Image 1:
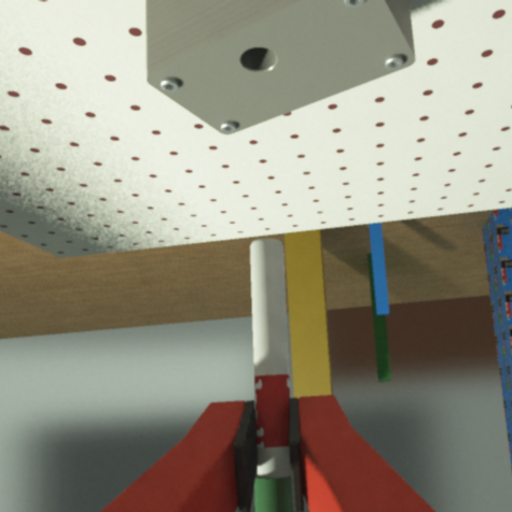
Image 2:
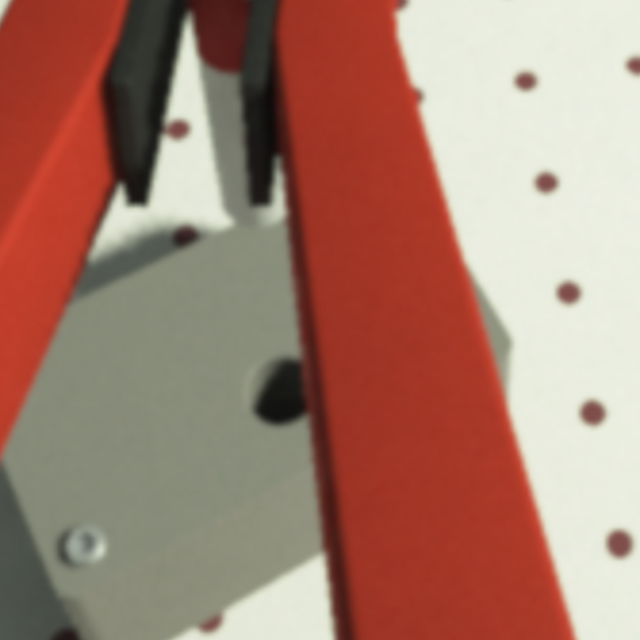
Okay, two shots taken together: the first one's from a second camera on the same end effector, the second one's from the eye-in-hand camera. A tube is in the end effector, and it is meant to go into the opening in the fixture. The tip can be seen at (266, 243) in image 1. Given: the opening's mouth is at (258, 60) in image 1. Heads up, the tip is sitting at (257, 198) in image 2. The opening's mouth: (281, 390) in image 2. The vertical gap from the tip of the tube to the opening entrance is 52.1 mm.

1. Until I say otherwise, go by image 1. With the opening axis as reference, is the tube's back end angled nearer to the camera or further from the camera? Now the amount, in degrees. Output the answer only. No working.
further, 1°
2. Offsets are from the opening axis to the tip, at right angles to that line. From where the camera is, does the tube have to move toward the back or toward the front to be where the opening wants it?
front
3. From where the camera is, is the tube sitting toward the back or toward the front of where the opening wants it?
back
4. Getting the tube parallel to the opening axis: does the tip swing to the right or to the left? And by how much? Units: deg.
left, 1°
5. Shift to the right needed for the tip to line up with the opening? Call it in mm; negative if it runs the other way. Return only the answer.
0.6
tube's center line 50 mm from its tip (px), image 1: (273, 434)
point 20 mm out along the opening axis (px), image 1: (262, 126)
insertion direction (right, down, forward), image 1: [-0.06, -0.98, 0.16]
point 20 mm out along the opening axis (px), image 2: (270, 331)
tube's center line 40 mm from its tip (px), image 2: (232, 13)
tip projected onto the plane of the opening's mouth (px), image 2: (287, 370)
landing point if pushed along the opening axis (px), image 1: (257, 67)
